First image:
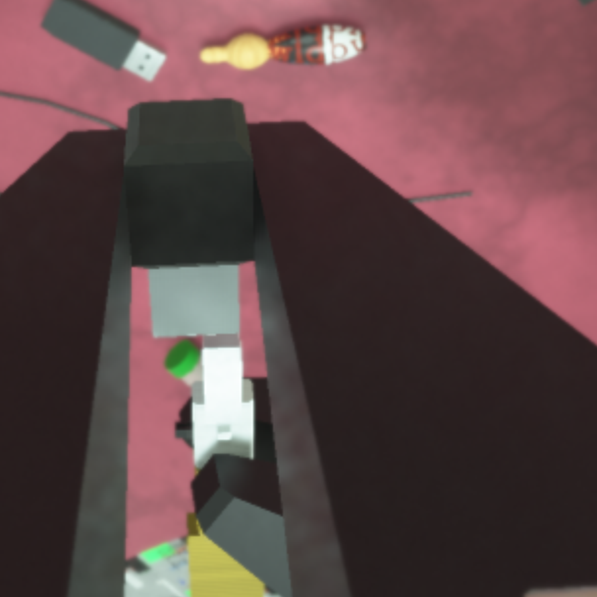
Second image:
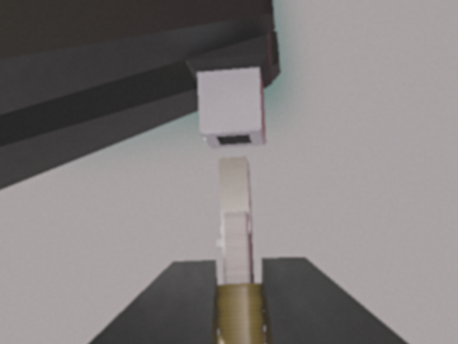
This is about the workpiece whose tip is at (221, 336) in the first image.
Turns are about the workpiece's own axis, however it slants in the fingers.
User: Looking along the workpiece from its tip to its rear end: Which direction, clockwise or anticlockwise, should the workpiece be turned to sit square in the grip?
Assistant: Anticlockwise
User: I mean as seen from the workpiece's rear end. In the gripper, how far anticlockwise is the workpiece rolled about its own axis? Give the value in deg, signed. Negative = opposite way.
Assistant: +6
